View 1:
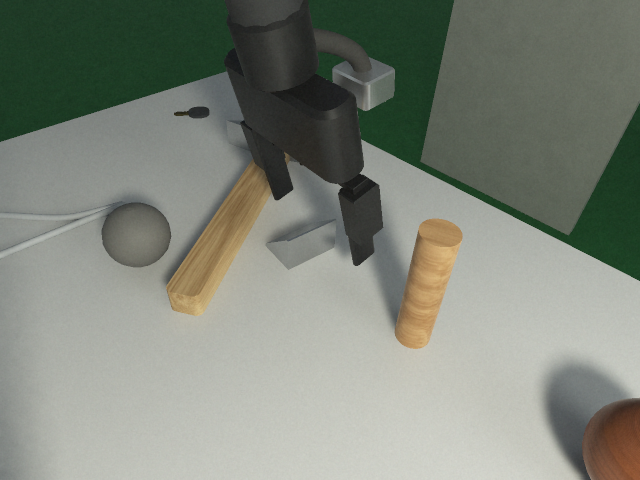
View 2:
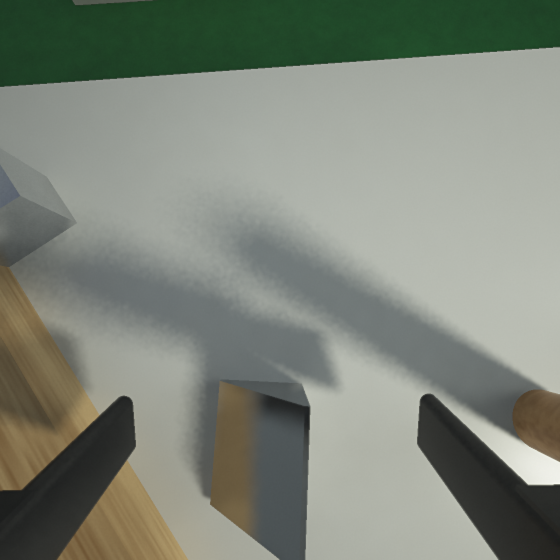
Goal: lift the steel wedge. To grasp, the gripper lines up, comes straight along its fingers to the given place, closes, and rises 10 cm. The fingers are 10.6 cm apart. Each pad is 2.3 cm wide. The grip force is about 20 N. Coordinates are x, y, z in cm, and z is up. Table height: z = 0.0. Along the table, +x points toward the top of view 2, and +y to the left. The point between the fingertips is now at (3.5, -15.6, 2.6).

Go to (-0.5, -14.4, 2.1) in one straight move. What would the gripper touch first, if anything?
The hammer
